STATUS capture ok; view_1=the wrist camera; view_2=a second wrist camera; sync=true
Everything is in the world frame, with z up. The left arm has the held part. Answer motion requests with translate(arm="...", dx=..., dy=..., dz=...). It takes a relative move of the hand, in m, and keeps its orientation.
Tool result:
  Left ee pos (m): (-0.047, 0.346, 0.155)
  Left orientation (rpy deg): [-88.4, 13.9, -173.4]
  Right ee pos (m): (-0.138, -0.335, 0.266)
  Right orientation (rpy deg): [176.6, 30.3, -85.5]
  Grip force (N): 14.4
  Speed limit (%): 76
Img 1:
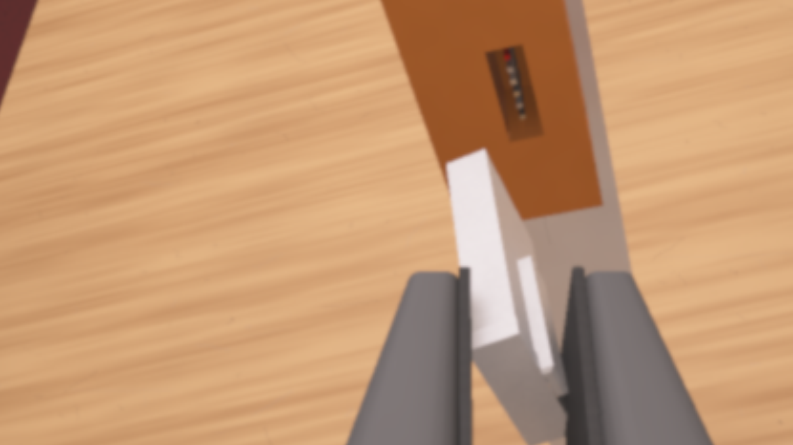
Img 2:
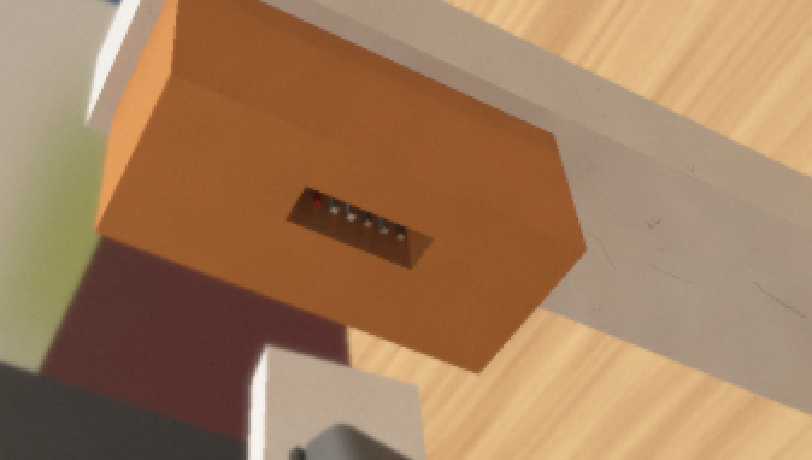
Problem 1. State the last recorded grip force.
14.4 N

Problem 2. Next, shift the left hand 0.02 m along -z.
translate(arm="left", dx=0.000, dy=0.000, dz=-0.020)
